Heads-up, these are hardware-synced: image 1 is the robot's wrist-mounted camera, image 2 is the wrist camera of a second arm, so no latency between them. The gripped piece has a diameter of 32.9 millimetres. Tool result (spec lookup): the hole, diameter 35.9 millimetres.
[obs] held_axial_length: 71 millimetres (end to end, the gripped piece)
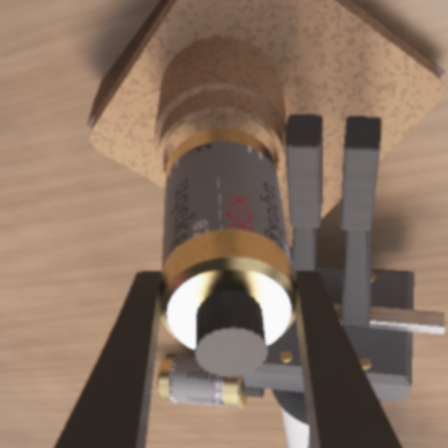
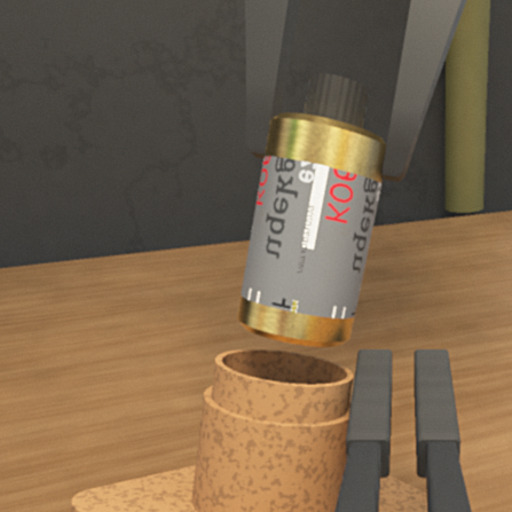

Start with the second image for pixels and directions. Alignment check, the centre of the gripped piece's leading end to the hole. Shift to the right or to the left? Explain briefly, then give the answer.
Leading end at (293, 333), hole at (286, 366)
Gap along the axis ≈ 9.2 mm
Pushed straight in, it lands at (289, 364)
Its miss has a component of 2.9 px to the right
Scale that way ≈ 3.48 px/mm
Offset = 2.9 / 3.48 = 0.8 mm
=> Left
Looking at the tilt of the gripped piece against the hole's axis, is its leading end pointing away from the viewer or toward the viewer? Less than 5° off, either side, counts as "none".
none
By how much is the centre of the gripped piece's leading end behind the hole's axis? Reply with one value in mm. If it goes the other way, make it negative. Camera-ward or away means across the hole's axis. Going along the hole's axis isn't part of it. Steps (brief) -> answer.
The second image: leading end at (293, 333), hole at (286, 366)
The first image: leading end at (221, 172), hole at (220, 163)
Let g be the gap along the axis, d the offset away from the second image's camera, and s the offset to the right in the second image
s ≈ 0.8 mm
In the second image it looks 9.6 mm out along the axis: 0.97 g + 0.24 d = 9.6
In the first image it looks 2.6 mm out along the axis: 0.57 g - 0.8 d - 0.2 s = 2.6
Solving: g = 9.1 mm, d = 3.1 mm
=> 3.1
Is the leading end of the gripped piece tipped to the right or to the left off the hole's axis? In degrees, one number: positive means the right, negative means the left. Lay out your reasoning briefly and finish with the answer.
Leading end at (293, 333)
50 mm back along its center line: (325, 160)
If it were straight, that would be at (318, 158)
The difference has a component of 7.8 px to the right
At about 3.65 px/mm, that's 7.8 / 3.65 = 2.1 mm
Its rear end leans asin(2.1 / 50) = 2° that way, so its leading end points to the left
=> -2
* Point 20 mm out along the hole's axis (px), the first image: (220, 203)
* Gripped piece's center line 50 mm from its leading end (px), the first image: (227, 289)
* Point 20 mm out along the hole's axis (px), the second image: (295, 298)
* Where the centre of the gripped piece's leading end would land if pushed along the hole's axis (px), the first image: (221, 155)
